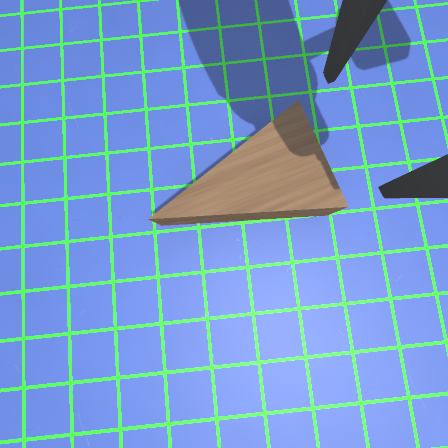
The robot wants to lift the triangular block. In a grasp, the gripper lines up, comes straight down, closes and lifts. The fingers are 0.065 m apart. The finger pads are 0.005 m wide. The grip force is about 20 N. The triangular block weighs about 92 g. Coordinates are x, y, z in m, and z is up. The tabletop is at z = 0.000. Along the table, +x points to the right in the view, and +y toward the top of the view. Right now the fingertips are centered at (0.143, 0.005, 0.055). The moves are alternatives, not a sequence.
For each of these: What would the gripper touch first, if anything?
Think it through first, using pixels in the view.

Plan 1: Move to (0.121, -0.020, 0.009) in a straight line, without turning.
Path of the gripper's tip: (355, 132) to (295, 195)
Height above the table: 0.055 m to 0.009 m
After 0.027 m, a finger hits the triangular block at (305, 120).
Answer: The triangular block

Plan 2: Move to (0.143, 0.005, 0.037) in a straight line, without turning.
Path of the gripper's tip: (355, 132) to (341, 146)
Height above the table: 0.055 m to 0.037 m
Nothing is in the way.
Answer: Nothing

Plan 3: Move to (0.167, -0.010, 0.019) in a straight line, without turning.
Path of the gripper's tip: (355, 132) to (366, 178)
Height above the table: 0.055 m to 0.019 m
Nothing is in the way.
Answer: Nothing
